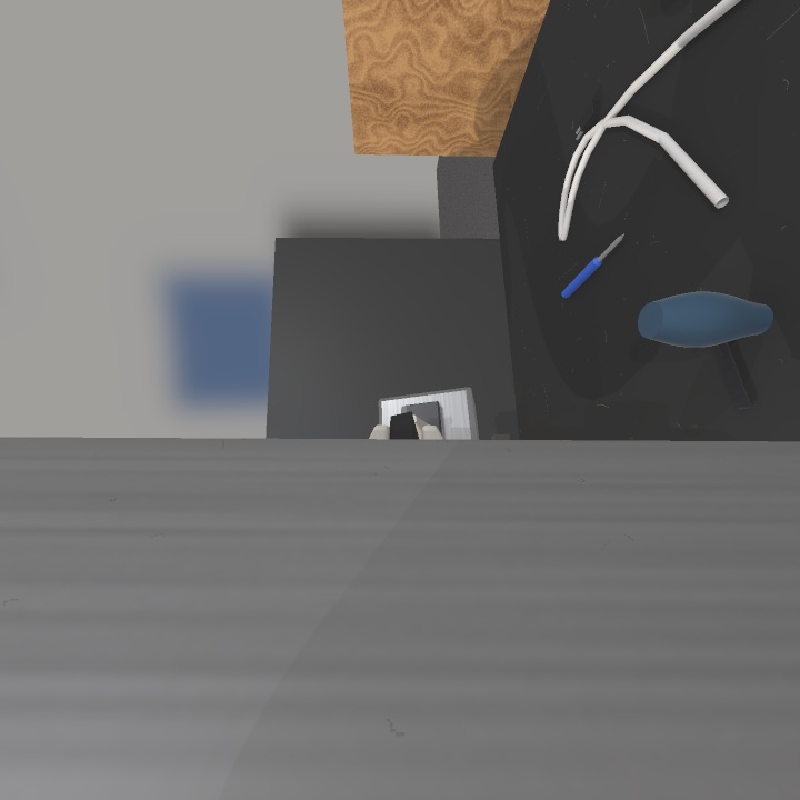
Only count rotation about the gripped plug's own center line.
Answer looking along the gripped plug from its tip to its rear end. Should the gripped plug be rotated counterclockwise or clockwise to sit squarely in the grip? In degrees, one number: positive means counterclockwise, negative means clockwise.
15
